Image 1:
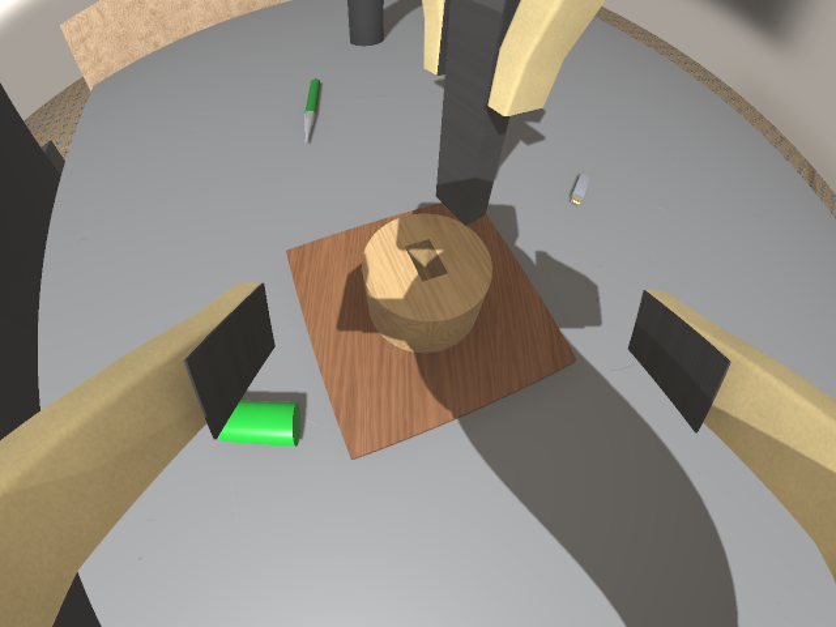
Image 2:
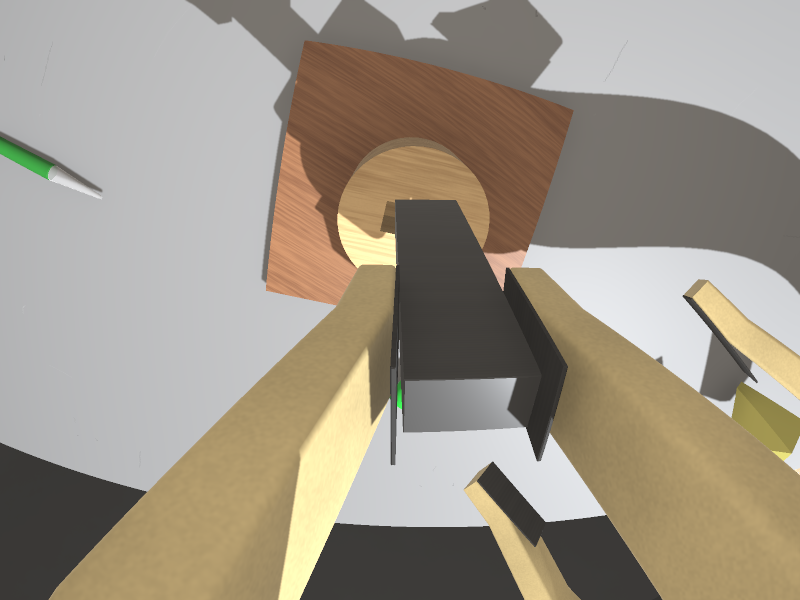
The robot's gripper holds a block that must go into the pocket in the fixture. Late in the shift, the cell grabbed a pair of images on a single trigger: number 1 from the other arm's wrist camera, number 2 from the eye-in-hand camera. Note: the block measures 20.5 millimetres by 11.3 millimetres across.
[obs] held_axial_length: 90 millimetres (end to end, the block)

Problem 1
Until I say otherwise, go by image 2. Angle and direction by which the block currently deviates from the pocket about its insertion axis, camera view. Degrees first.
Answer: 13° counterclockwise

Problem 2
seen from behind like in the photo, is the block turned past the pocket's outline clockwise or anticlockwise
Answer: anticlockwise

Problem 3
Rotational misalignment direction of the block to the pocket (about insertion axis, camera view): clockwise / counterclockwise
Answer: counterclockwise

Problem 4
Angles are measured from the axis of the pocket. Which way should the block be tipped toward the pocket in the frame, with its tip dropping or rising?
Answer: dropping

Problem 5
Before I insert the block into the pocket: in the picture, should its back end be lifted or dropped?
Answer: Lifted

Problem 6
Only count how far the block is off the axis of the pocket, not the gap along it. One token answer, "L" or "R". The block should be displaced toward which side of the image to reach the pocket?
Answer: L

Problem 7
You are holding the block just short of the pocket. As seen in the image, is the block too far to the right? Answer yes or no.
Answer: Yes

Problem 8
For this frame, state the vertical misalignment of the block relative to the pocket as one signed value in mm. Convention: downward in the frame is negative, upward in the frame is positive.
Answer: +13 mm

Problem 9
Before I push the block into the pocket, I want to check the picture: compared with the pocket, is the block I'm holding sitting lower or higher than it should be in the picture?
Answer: higher

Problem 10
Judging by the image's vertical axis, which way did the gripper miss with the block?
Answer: Up
